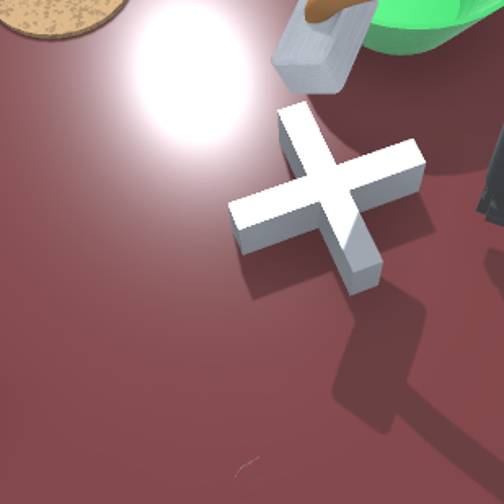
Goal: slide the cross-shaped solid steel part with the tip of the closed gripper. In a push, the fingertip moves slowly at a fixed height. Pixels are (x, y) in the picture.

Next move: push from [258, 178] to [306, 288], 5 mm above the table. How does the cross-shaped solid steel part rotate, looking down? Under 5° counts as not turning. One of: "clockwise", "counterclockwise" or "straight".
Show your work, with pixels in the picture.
In the picture, it goes mostly down.
The center of mass is at [327, 197]. Projected to the push's height, it's at [326, 206].
The push's line passes left of the center of mass.
Pushing down, left of the center of mass, turns it counterclockwise.
Answer: counterclockwise
